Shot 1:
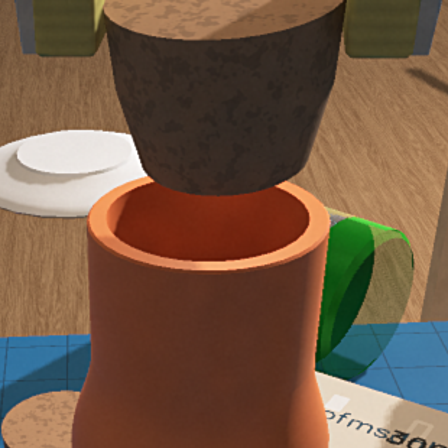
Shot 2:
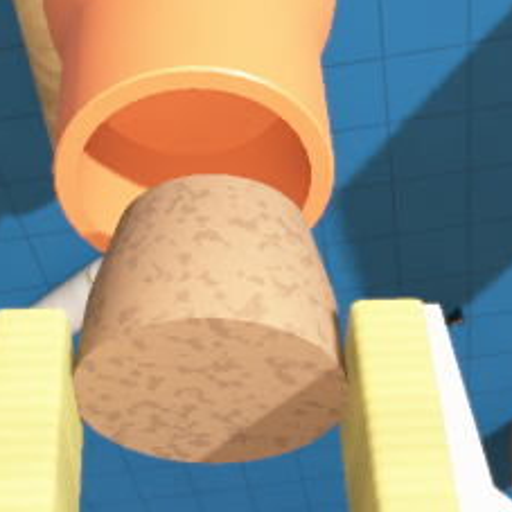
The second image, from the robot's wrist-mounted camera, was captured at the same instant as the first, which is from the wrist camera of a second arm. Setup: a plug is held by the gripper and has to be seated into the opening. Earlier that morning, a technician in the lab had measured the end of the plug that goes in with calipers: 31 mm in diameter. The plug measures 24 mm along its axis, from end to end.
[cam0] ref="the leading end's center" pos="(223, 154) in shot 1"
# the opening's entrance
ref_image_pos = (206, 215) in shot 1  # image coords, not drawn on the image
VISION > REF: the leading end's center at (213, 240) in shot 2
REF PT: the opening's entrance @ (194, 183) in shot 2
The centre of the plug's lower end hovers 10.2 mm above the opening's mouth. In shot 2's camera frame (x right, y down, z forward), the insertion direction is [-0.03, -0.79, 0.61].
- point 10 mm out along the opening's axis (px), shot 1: (209, 153)
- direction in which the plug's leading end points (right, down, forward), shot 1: [0.11, 0.75, 0.65]
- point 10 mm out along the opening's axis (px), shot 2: (195, 237)
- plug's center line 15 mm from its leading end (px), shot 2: (211, 336)
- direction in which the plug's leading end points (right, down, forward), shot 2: [0.01, -0.85, 0.53]
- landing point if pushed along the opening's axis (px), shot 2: (210, 186)
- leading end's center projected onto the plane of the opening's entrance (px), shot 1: (221, 217)

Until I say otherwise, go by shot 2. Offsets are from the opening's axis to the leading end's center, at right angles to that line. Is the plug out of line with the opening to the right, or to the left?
right

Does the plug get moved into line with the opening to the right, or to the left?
left

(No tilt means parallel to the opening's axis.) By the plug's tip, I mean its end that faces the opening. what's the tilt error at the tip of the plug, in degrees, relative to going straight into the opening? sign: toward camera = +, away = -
+5°

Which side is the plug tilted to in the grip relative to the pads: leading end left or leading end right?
right

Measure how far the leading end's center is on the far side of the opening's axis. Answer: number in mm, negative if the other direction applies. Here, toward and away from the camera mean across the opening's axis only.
0.6

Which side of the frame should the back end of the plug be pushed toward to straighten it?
Right

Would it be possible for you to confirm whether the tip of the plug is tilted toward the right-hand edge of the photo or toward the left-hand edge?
It is tilted toward the right-hand edge.

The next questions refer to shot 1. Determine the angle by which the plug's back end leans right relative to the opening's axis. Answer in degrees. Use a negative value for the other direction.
-3

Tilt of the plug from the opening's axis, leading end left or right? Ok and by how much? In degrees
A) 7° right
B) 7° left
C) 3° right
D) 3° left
C
